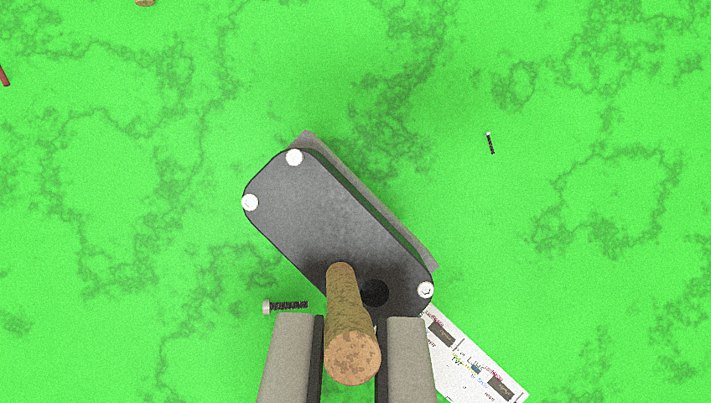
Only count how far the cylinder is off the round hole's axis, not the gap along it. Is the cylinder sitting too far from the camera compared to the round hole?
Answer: No
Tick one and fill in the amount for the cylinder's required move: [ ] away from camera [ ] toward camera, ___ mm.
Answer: Away from camera, 7.1 mm
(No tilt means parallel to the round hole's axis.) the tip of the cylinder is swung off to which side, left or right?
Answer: left
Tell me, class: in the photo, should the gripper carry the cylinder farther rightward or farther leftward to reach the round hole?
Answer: It should carry it farther rightward.
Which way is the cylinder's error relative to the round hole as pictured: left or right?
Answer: Left
